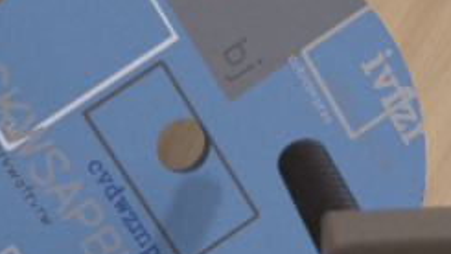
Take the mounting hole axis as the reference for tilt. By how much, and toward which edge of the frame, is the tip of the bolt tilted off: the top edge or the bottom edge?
22.2° toward the top edge
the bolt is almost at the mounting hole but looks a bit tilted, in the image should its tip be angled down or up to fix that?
its tip should be angled down.
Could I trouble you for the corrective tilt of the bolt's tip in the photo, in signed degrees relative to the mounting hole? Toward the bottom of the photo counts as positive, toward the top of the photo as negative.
+22.2°
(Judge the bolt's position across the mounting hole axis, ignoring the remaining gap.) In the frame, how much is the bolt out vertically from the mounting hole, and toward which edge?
1.4 mm, toward the top edge
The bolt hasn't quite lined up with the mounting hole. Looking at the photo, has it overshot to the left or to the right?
It has overshot to the right.
